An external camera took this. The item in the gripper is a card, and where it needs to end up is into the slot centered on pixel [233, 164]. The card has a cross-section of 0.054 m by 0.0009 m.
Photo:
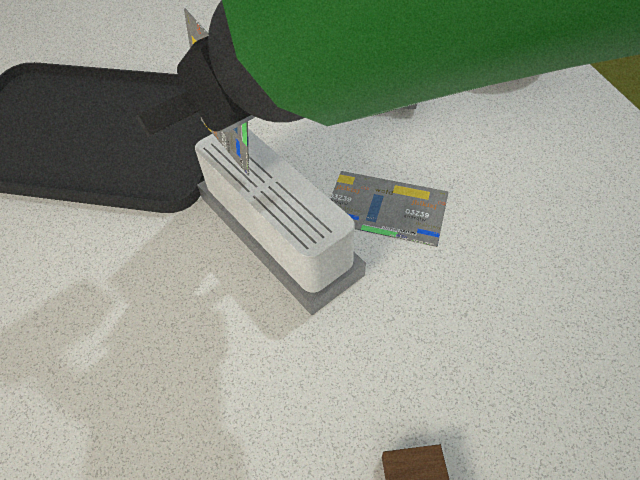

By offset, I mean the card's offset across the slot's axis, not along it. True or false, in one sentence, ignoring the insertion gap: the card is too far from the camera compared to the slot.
True, it is too far from the camera.

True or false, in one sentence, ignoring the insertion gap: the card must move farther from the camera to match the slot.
False, it must not move farther from the camera.

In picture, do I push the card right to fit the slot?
Yes

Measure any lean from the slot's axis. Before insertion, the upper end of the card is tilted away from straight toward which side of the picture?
Right

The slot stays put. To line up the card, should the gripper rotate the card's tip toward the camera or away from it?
Rotate the tip 11.7° toward the camera.
